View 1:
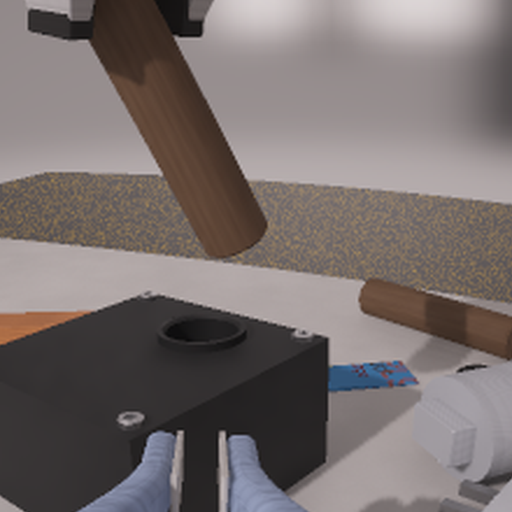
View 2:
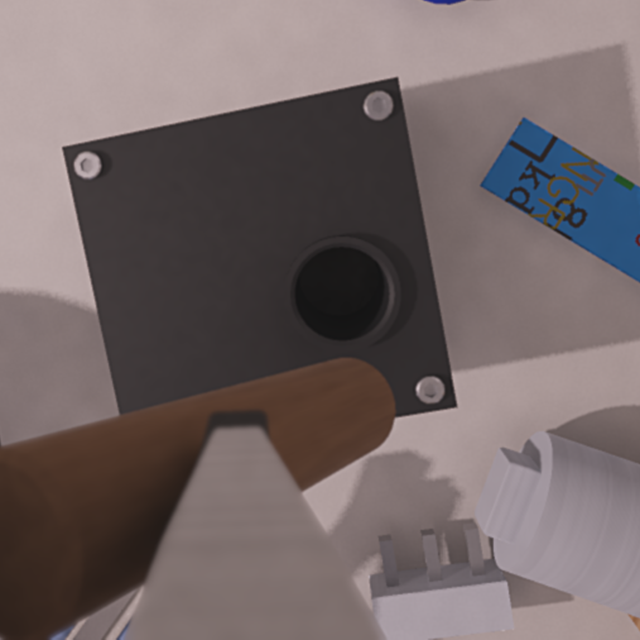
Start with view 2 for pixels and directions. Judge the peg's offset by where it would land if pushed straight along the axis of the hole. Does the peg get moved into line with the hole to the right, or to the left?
left
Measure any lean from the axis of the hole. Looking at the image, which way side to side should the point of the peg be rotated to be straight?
Left
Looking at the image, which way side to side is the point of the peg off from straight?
Right
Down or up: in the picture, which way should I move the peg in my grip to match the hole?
up
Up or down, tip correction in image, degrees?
Up 5°
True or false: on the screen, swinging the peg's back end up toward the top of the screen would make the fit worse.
True
